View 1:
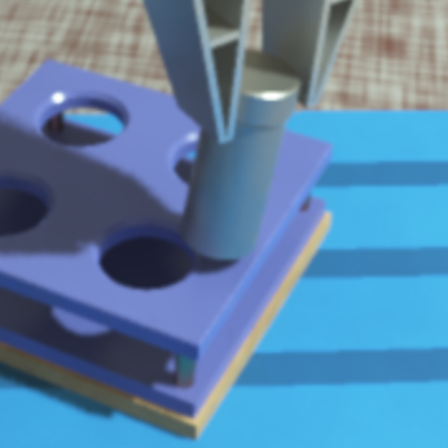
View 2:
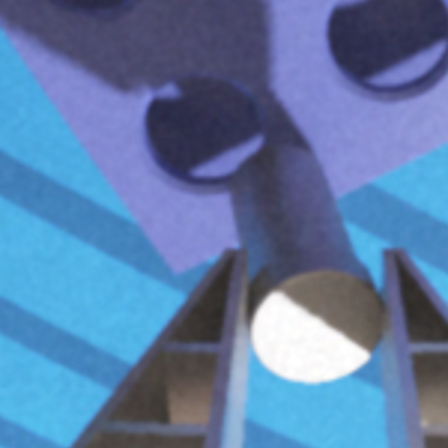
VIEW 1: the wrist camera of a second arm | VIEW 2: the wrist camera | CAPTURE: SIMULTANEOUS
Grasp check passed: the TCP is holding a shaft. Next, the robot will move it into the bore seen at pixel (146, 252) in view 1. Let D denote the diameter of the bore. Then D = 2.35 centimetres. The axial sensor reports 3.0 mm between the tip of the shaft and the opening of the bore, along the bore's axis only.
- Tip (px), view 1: x=216, y=242
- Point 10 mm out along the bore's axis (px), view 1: x=146, y=220
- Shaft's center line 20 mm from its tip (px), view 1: x=232, y=172
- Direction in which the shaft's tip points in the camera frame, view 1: [-0.07, 0.82, 0.57]
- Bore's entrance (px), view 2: x=201, y=135
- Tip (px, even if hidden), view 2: x=276, y=184
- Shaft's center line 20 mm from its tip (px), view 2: x=292, y=238
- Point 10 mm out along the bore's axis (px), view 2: x=195, y=159
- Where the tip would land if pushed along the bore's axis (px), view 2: x=277, y=176
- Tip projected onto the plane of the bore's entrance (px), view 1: x=216, y=251

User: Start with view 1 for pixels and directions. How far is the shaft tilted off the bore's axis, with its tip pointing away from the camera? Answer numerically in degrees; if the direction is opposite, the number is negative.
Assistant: -6

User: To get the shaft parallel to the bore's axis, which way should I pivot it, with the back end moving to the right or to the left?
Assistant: Left

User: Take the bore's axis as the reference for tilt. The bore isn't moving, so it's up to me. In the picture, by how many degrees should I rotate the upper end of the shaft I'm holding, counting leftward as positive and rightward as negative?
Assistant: 8°

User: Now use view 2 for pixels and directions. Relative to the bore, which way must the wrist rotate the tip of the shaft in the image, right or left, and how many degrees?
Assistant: Right, 10 degrees
